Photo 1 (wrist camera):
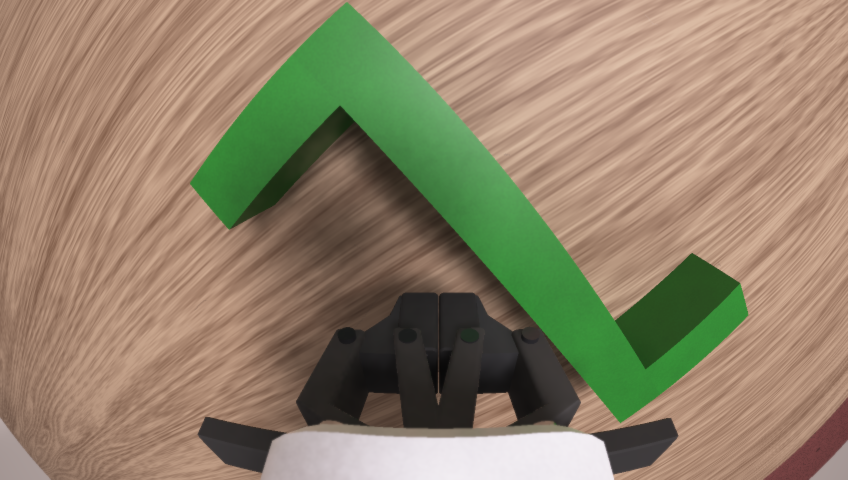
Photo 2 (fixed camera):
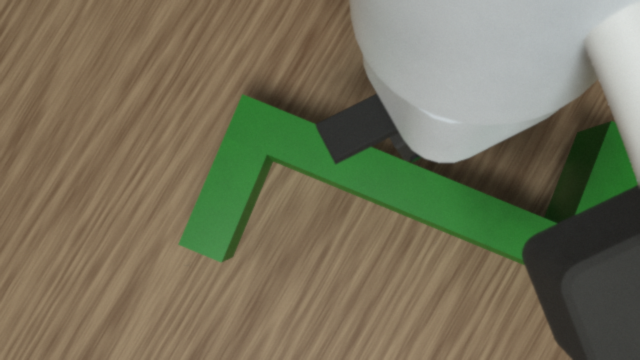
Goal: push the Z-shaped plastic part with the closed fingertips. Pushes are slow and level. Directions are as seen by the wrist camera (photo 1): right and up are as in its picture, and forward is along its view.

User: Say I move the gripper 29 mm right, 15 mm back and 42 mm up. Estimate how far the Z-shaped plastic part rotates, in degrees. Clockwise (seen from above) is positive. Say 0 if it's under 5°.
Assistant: 17

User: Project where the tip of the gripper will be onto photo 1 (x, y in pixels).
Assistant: [548, 170]

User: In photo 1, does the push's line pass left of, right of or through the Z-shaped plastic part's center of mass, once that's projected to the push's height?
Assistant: Left of it
